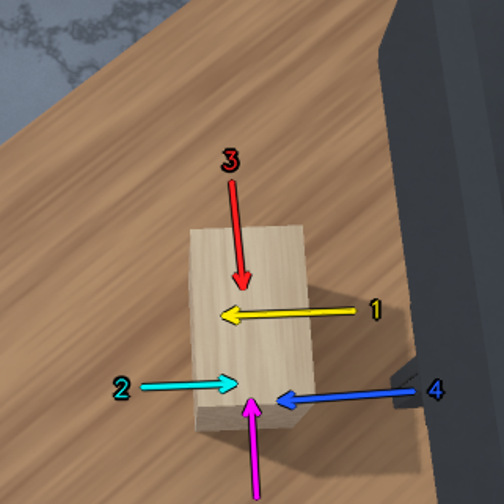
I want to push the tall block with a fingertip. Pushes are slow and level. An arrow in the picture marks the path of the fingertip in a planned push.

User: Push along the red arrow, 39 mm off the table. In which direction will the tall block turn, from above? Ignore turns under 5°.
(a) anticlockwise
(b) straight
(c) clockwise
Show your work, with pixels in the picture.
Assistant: The push goes from (231, 182) to (243, 287).
In the picture, it goes mostly down.
The center of mass is at (245, 335). Projected to the push's height, it's at (246, 330).
The push's line passes through the center of mass.
Pushing down, through the center of mass, slides it with almost no turn.
Answer: b
